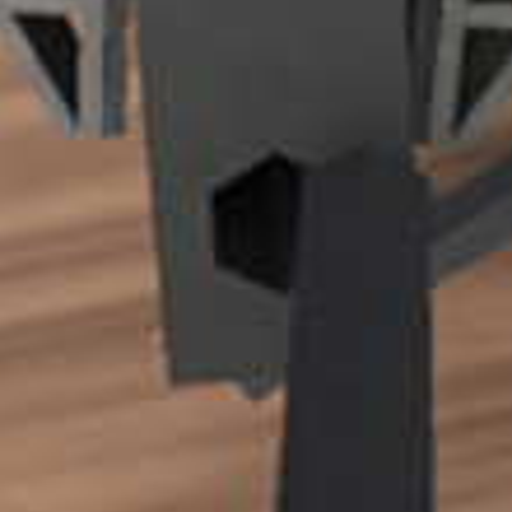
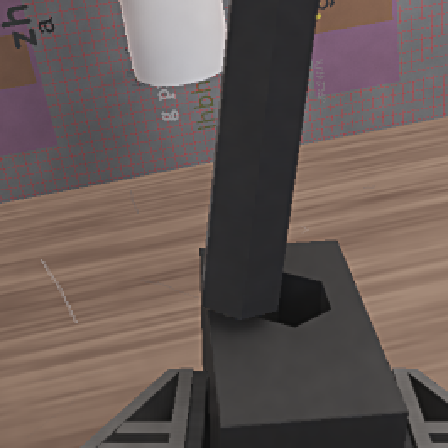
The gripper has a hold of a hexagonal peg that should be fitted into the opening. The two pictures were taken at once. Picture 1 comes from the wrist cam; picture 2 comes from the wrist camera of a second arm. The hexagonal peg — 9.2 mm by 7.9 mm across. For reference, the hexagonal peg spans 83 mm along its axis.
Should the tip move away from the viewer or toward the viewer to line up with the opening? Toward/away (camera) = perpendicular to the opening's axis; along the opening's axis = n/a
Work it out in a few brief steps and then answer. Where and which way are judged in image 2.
Image 2: tip at (238, 300), opening at (286, 297)
Image 1: tip at (365, 201), opening at (280, 224)
Let g be the gap along the axis, d the offset away from image 2's camera, and s the offset to the right in image 2
s ≈ -5.2 mm
In image 2 it looks -0.5 mm out along the axis: 0.8 g + 0.59 d + 0.02 s = -0.5
In image 1 it looks -0.8 mm out along the axis: 0.41 g + 0.89 d - 0.18 s = -0.8
Solving: g = 1.4 mm, d = -2.6 mm
So: away
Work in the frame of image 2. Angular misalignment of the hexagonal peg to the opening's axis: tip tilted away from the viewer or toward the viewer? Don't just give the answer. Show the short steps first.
If it were straight, the hexagonal peg would be seen about 53° from end-on
It's seen about 61° from end-on
Its back end leans 61 - 53 = 8° away from the viewer, so its tip points toward the viewer
So: toward
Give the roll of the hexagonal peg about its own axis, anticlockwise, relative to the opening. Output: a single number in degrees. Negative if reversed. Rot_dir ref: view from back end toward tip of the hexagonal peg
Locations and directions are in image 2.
-4
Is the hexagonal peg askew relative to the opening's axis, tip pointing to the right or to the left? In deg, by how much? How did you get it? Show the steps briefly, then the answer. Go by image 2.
Tip at (238, 300)
30 mm back along its center line: (270, 20)
If it were straight, that would be at (239, 27)
The difference has a component of 30.6 px to the right
At about 10.9 px/mm, that's 30.6 / 10.9 = 2.8 mm
Its back end leans asin(2.8 / 30) = 5° that way, so its tip points to the left
So: left, 5 degrees
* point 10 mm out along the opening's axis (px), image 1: (288, 291)
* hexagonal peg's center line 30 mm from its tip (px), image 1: (355, 495)
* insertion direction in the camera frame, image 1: [0.00, -0.35, 0.94]
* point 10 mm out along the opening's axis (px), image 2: (289, 219)
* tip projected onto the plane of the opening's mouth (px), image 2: (238, 310)
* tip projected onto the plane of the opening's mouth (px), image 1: (363, 193)
